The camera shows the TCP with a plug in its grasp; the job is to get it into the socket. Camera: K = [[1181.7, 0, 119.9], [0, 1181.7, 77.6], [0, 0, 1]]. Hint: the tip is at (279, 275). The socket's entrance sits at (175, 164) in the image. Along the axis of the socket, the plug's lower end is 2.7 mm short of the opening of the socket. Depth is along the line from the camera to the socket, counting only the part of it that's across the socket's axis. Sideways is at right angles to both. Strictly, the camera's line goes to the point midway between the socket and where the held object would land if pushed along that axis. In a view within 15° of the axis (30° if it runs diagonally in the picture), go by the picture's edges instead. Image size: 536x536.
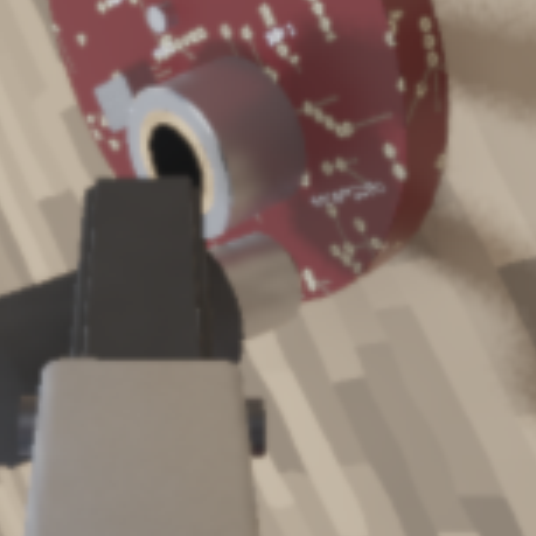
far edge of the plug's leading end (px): (261, 282)
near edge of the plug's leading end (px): (298, 267)
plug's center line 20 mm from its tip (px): (159, 321)
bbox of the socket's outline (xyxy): [147, 122, 205, 206]
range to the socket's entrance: 17.7 cm
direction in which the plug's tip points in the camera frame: [0.83, -0.21, 0.52]
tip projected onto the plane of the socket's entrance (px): (294, 266)
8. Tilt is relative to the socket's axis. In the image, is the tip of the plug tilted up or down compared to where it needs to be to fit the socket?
down
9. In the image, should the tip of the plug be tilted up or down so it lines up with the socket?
up
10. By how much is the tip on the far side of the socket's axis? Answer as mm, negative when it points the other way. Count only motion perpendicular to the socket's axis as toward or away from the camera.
-15
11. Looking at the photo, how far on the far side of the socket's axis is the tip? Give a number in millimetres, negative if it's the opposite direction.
-15
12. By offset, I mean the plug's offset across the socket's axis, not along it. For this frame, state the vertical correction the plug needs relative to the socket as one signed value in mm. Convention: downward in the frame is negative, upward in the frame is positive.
+20 mm
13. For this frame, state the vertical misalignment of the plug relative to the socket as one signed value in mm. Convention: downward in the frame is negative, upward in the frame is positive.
-20 mm
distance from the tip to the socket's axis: 25 mm
